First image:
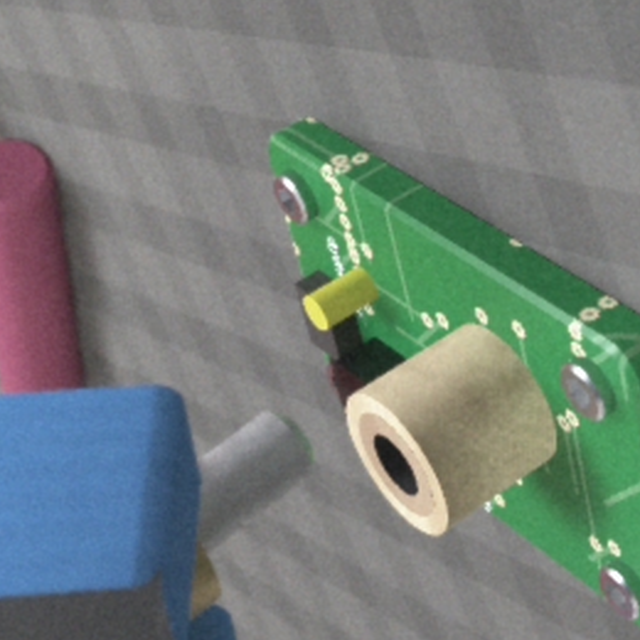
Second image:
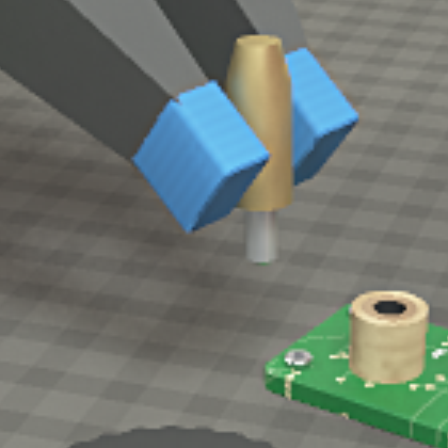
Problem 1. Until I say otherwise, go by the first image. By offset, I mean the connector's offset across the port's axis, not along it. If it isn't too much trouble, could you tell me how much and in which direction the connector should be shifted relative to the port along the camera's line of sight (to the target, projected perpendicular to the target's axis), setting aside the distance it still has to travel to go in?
25.1 mm away from the camera

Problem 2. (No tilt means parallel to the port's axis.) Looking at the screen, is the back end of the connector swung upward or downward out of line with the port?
downward

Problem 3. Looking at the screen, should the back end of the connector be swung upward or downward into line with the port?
upward

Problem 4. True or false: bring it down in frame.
True
